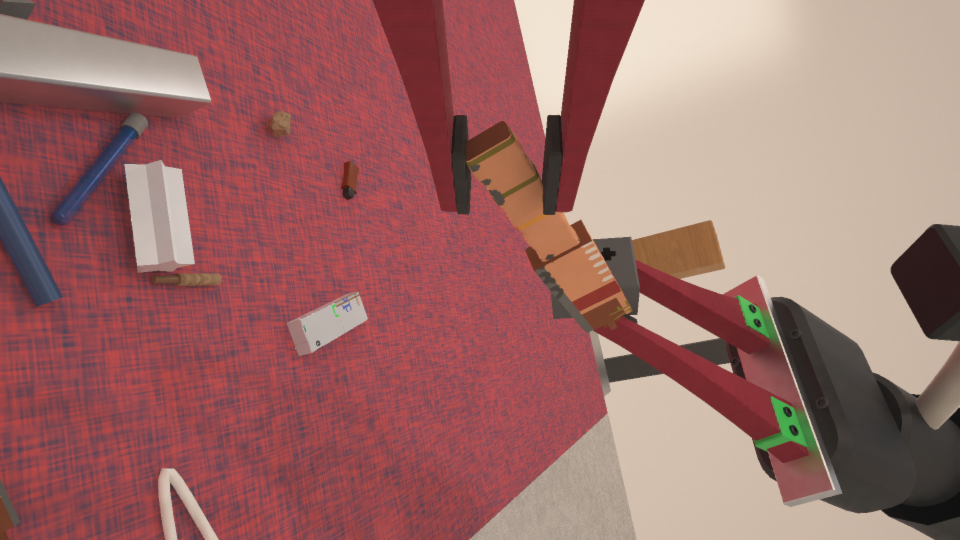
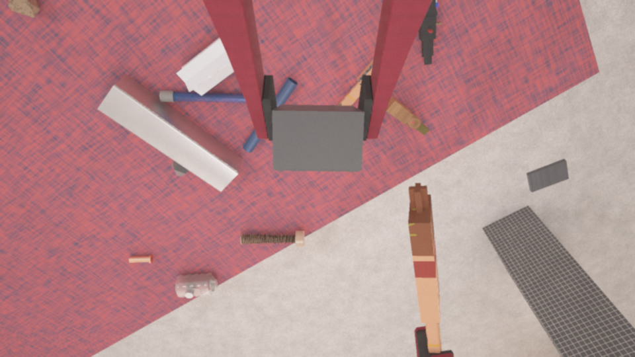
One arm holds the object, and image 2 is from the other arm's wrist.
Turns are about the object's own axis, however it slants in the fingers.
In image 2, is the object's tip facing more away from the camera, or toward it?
Toward
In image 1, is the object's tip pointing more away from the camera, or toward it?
Away
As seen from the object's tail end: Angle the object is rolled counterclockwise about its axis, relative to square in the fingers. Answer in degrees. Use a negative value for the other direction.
20
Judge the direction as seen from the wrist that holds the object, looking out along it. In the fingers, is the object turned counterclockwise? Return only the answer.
Yes
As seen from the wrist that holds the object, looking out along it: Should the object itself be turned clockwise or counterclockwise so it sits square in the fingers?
Clockwise
